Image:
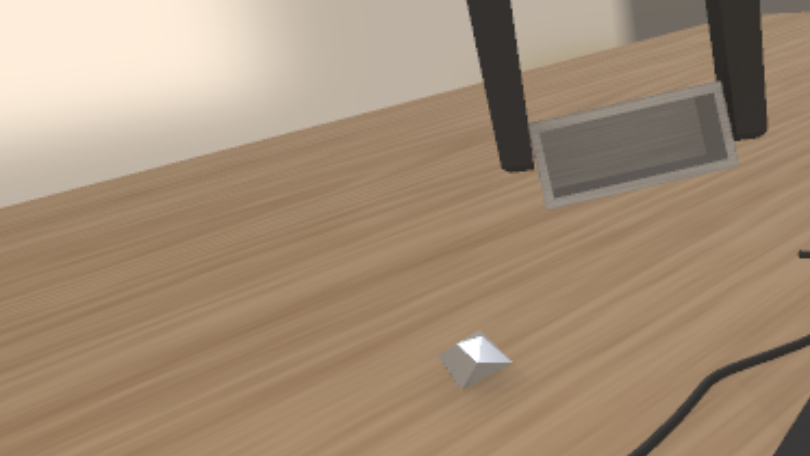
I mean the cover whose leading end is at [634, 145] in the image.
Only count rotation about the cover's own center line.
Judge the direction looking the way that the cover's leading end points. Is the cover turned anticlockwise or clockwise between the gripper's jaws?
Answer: Clockwise
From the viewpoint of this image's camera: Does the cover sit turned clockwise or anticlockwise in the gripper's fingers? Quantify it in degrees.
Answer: Anticlockwise, 5°
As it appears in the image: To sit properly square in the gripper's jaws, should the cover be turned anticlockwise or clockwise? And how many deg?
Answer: Clockwise, 5°
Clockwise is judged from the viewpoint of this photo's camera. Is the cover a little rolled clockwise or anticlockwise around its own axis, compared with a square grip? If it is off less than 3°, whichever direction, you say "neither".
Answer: Anticlockwise
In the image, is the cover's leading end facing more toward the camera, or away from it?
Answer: Toward
